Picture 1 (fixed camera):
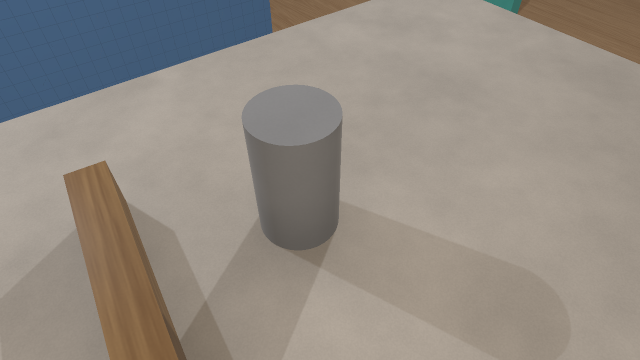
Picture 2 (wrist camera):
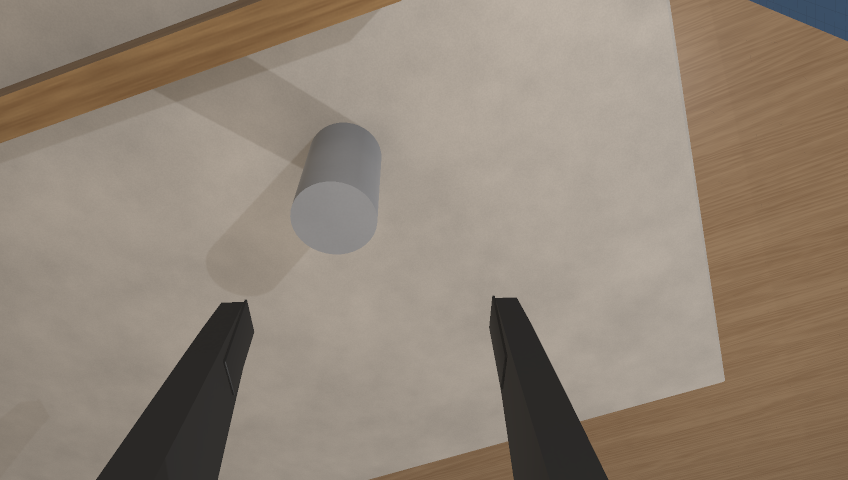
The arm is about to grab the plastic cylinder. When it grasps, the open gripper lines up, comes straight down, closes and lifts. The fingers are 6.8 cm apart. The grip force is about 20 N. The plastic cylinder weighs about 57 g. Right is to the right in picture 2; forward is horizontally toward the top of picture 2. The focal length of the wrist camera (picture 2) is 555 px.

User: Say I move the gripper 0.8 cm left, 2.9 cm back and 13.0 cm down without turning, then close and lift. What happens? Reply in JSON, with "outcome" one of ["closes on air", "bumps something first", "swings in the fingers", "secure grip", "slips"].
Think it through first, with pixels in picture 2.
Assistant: Open fingertips: (301, 182) and (436, 181)
Their height above the table: 1.2 cm
Way in: clear.
The fingers overlap it by 4.9 cm from their tips.
Width at the pads: 3.5 cm
Once gripped, the pads press on it head-on.
Weight: about 57 g
Center of mass: (340, 184), 0.9 cm horizontally from the middle of where it's gripped
The pads can hold that.
Answer: {"outcome": "secure grip"}
